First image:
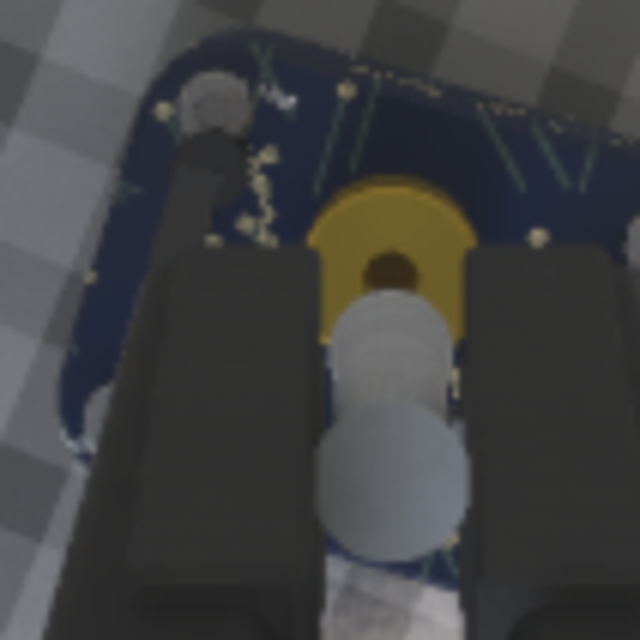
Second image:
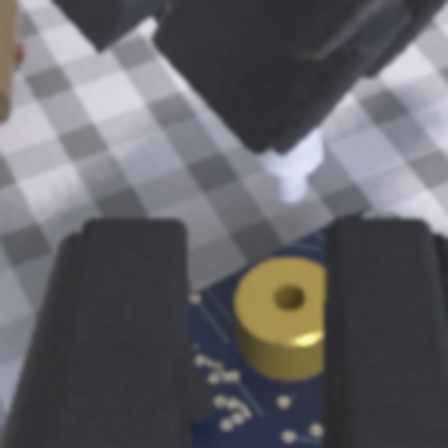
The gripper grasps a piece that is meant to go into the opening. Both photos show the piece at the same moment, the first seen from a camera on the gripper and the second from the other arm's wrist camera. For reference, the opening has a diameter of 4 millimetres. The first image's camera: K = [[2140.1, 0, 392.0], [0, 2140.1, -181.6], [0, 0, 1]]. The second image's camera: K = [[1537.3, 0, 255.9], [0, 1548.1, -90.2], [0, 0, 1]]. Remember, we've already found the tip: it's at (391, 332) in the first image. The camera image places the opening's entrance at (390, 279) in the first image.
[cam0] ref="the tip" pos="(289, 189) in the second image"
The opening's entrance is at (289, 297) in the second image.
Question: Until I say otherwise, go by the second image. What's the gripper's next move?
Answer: It's lined up and straight, so slide it straight in.
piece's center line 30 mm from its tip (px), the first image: (390, 458)
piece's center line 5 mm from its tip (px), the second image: (289, 158)
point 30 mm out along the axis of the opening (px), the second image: (289, 115)
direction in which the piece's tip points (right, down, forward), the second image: [0.01, 0.80, 0.60]
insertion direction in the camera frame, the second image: [0.01, 0.80, 0.60]
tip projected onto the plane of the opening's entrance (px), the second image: (289, 297)
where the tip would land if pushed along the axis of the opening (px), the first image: (391, 279)
